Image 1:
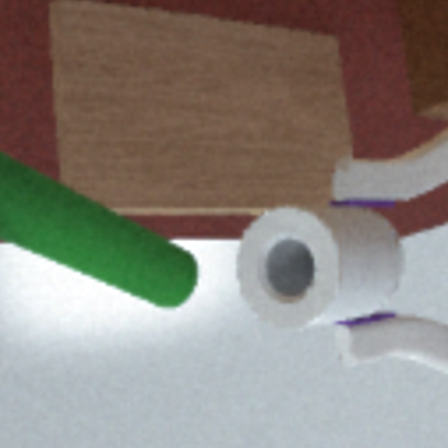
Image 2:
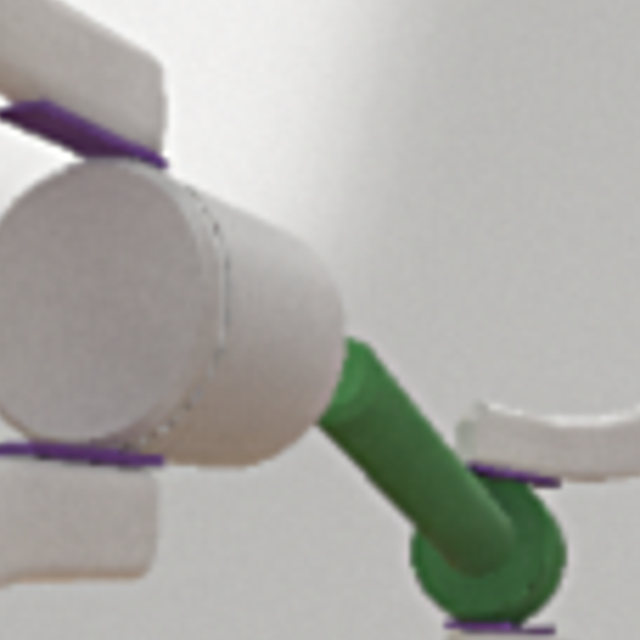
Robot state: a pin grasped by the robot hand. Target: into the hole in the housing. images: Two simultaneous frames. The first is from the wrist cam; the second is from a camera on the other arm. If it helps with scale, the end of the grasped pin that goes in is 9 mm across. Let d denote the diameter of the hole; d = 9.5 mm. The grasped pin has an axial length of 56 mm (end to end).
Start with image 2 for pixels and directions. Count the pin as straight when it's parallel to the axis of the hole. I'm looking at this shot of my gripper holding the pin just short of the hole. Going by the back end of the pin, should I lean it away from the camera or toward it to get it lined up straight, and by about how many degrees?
Away from the camera, 7°
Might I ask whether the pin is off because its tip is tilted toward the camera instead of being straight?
No
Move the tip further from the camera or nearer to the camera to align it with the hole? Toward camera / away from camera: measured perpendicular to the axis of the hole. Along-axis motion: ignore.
Nearer
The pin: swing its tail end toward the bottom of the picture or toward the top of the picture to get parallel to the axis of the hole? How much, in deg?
17° up
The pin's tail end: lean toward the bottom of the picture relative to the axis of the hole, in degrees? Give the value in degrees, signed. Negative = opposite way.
17
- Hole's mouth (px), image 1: (286, 267)
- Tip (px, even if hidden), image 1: (177, 280)
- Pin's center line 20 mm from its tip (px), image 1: (89, 238)
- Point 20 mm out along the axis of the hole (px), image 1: (216, 274)
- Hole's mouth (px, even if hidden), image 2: (231, 343)
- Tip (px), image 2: (333, 375)
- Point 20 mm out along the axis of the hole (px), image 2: (322, 369)
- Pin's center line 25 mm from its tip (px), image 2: (416, 470)
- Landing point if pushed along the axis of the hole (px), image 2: (211, 341)
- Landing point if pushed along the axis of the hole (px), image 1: (277, 270)
